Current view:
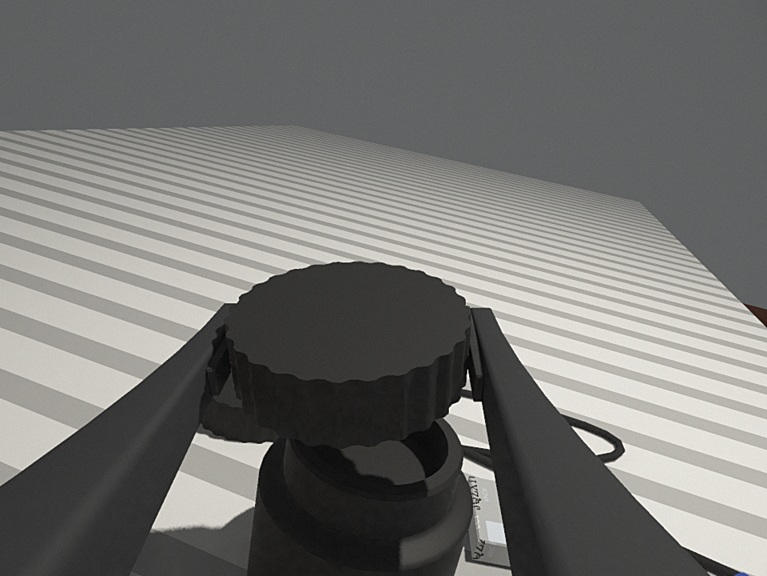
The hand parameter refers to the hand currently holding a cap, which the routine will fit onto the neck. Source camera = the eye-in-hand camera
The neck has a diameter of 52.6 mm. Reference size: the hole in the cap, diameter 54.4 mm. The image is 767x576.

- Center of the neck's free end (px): (377, 432)
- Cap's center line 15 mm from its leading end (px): (349, 316)
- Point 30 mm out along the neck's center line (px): (396, 343)
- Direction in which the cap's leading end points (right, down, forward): [0.00, 0.90, 0.45]
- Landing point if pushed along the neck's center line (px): (336, 451)

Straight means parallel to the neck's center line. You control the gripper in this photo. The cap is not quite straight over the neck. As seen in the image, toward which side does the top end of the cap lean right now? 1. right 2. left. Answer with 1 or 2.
2

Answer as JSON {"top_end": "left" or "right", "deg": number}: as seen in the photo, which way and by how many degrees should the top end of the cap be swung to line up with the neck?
{"top_end": "right", "deg": 9.9}

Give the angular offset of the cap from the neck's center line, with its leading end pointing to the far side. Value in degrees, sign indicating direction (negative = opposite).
6.4

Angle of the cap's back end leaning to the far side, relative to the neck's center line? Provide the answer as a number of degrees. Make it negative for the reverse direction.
-6.4

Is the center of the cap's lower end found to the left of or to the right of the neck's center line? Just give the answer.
Left

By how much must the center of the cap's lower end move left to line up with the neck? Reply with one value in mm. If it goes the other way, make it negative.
-10.6

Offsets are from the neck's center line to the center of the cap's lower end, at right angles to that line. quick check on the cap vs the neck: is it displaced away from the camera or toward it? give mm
toward the camera, 12.0 mm
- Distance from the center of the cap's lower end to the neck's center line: 16.0 mm
